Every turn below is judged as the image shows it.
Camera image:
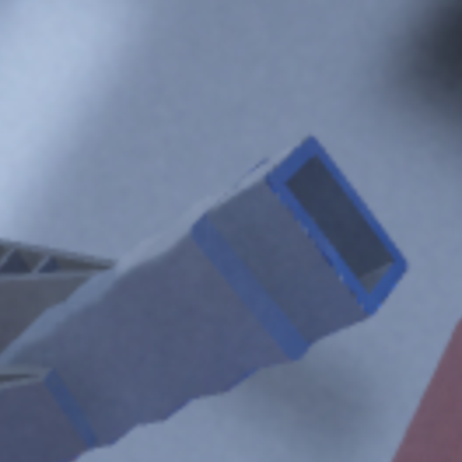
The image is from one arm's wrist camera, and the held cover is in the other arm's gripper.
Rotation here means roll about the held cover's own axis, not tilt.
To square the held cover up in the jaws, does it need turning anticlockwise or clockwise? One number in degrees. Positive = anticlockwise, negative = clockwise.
6
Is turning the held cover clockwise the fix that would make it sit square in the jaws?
No
